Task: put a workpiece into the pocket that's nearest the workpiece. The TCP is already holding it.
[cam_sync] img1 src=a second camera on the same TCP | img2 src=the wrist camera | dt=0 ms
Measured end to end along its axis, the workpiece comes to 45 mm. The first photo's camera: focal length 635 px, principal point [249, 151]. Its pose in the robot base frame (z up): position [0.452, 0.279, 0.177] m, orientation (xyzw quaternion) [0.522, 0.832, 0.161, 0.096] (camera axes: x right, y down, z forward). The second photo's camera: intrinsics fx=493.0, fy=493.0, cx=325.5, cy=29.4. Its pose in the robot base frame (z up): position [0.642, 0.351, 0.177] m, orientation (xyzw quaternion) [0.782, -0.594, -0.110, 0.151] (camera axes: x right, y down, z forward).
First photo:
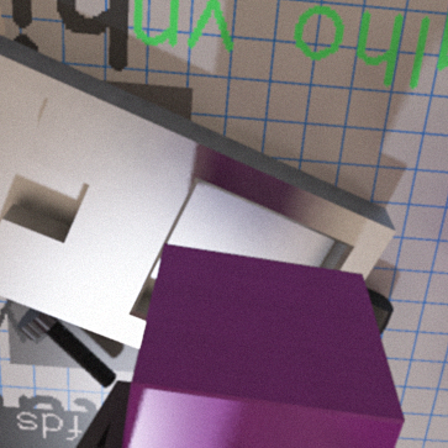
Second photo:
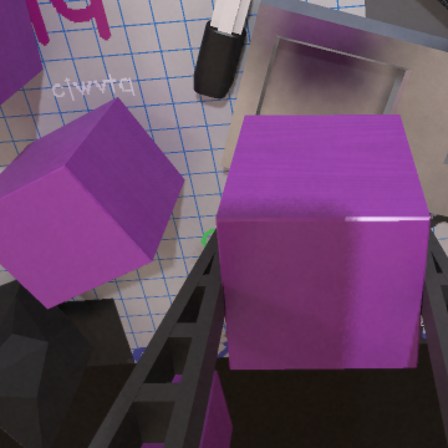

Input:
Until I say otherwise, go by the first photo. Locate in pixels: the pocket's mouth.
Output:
[238, 281]
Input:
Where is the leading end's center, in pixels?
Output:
[246, 337]
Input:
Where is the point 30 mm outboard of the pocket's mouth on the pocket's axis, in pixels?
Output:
[237, 347]
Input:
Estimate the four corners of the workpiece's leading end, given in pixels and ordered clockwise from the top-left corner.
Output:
[166, 243], [359, 274], [316, 419], [143, 395]
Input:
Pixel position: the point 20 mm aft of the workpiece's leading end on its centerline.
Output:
[246, 397]
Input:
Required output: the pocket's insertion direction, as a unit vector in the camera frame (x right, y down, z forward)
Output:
[-0.01, -0.37, 0.93]
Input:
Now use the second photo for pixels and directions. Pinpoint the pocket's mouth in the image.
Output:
[326, 111]
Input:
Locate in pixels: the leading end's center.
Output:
[322, 178]
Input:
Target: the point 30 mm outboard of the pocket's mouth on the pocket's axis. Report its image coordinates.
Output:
[326, 160]
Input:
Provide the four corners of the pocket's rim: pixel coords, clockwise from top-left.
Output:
[279, 39], [406, 72], [367, 175], [250, 149]
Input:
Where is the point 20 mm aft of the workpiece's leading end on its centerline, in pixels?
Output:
[322, 222]
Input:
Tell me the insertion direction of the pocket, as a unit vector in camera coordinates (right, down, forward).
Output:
[-0.01, -0.37, 0.93]
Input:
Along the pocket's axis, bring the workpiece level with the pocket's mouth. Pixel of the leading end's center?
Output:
[322, 123]
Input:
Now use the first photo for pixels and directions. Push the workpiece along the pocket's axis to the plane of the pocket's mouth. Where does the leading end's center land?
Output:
[246, 267]
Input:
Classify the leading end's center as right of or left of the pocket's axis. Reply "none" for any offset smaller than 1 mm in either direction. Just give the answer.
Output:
Right
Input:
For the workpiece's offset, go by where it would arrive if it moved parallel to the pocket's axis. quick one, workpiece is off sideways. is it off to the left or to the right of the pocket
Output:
to the right
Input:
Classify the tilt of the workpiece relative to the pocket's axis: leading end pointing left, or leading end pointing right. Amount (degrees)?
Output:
0.4 deg right
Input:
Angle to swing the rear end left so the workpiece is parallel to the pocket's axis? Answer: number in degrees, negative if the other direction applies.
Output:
-0.4
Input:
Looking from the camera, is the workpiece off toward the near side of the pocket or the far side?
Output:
Near side
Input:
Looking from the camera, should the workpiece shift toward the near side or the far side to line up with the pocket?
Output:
Far side
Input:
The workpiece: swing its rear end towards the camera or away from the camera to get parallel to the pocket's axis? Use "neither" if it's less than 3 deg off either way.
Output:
neither
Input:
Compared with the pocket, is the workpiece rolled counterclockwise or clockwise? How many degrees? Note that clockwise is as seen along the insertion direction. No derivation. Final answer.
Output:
15.6 deg counterclockwise
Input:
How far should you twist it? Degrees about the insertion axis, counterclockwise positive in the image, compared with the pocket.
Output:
-15.6
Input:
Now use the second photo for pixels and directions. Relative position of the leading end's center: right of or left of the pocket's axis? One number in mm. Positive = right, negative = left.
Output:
-1.4
